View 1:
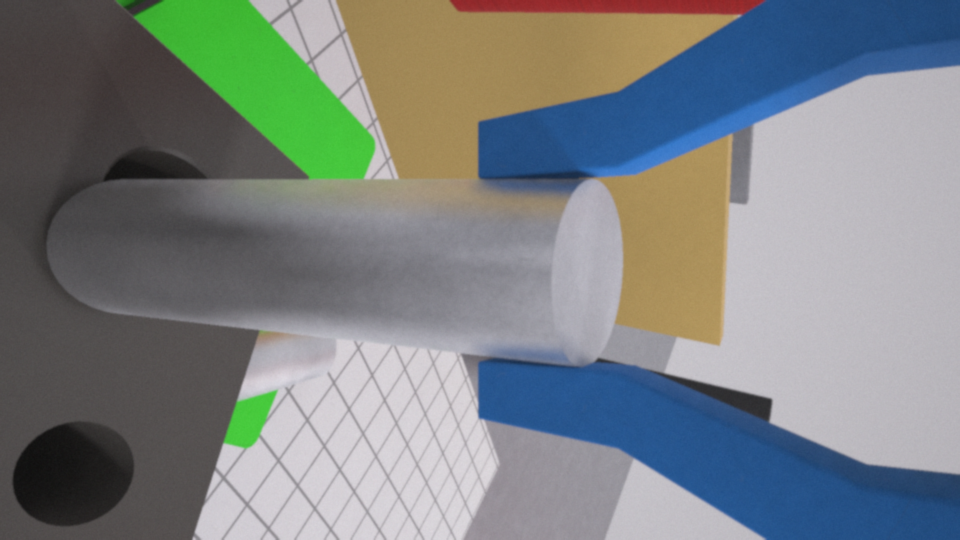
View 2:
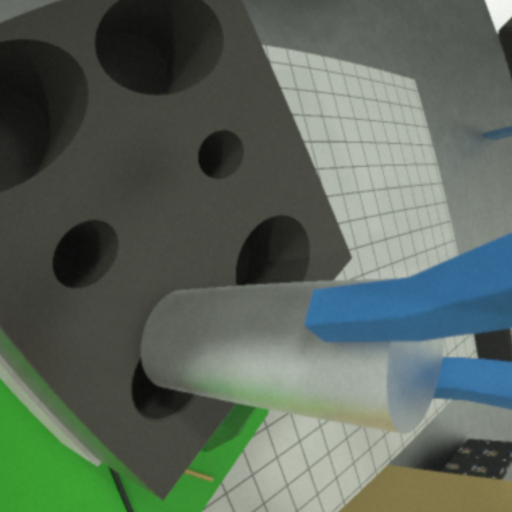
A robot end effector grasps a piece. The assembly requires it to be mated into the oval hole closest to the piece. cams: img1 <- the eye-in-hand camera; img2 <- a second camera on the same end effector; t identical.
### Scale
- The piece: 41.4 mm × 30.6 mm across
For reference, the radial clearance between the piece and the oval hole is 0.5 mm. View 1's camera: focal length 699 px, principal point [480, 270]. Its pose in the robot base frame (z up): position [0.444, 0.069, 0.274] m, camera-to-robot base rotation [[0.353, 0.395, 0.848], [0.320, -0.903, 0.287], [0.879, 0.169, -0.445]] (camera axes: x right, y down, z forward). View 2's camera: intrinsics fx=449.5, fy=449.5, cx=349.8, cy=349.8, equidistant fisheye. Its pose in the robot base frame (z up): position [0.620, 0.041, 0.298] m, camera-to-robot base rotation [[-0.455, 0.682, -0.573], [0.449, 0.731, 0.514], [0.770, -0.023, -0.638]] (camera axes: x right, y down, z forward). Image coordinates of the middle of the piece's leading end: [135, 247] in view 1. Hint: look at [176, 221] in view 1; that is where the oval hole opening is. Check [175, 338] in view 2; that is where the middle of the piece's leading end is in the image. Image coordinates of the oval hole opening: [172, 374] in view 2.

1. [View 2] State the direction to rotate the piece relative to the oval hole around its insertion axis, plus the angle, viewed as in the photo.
clockwise, 23°
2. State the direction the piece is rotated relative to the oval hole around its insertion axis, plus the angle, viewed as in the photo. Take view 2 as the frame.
counterclockwise, 23°
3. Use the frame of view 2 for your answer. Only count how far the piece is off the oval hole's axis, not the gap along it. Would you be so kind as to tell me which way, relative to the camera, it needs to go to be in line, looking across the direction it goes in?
Away from the camera
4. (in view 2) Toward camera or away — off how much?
2.8 mm toward the camera.
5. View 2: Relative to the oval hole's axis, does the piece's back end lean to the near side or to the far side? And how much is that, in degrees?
0°
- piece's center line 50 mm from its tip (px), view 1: [310, 257]
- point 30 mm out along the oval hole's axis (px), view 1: [272, 223]
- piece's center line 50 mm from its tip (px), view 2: [258, 343]
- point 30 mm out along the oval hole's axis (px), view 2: [216, 383]
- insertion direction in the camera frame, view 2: [-0.82, -0.08, 0.56]
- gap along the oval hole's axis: 2.3 mm
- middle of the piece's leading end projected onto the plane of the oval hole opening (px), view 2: [172, 337]
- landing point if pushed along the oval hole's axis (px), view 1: [127, 246]
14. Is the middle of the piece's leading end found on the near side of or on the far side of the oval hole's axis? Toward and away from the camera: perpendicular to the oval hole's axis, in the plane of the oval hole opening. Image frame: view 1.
near side
